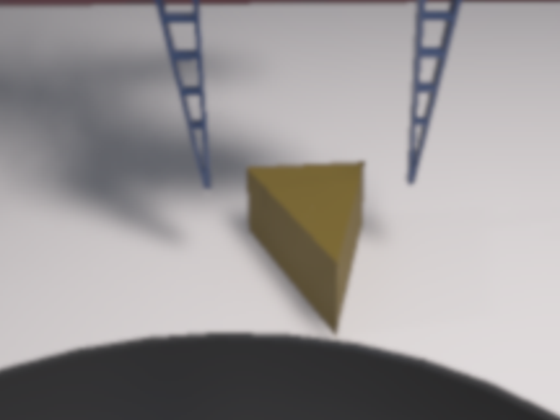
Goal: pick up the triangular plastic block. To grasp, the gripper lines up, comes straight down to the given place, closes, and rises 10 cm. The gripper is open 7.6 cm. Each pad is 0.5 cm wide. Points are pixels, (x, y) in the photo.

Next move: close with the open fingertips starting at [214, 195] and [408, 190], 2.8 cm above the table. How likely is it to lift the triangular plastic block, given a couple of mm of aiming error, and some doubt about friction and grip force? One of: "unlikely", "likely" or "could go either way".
could go either way
